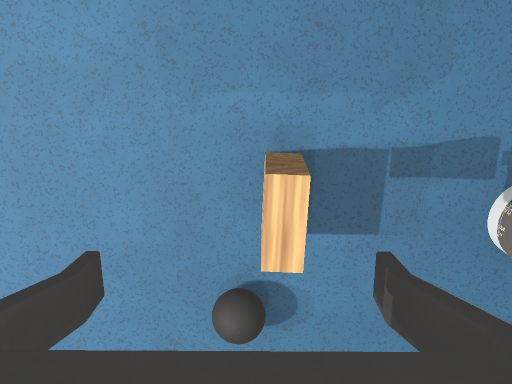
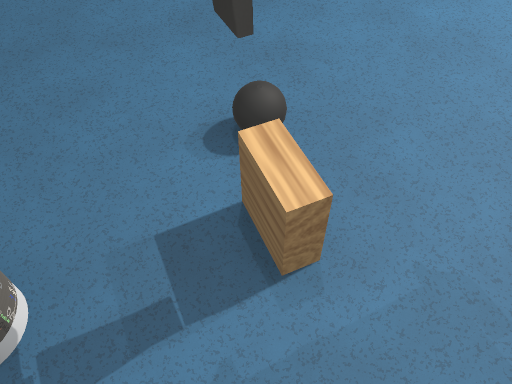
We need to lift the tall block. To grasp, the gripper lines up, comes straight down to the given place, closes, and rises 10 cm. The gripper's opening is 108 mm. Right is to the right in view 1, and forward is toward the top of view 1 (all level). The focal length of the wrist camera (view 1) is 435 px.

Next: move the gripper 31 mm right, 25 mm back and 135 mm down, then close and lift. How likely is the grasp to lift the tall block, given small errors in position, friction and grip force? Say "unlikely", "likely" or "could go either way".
likely

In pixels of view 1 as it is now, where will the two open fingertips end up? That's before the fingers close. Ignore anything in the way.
(216, 218) and (368, 218)

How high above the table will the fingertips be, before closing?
38 mm

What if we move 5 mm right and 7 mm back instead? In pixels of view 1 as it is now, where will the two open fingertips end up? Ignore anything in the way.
(116, 289) and (386, 290)

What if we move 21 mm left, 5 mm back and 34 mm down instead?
(85, 250) and (312, 251)

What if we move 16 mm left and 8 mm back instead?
(65, 291) and (333, 292)

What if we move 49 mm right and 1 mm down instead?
(224, 273) and (497, 274)
